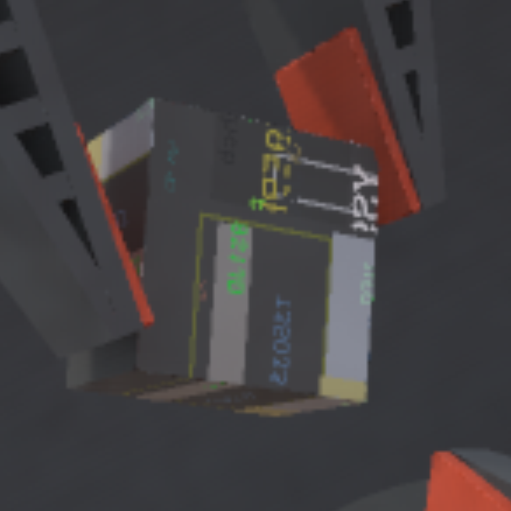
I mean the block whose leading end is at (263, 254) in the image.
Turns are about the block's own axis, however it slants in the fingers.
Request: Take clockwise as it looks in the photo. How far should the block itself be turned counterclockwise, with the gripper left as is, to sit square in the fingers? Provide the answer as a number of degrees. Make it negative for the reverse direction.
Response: 28.2
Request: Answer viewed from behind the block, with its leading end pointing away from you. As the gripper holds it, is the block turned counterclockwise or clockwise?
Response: Counterclockwise
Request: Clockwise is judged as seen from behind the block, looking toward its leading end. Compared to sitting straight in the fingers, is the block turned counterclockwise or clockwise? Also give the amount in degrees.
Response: Counterclockwise, 28.2°
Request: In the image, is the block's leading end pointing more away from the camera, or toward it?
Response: Toward
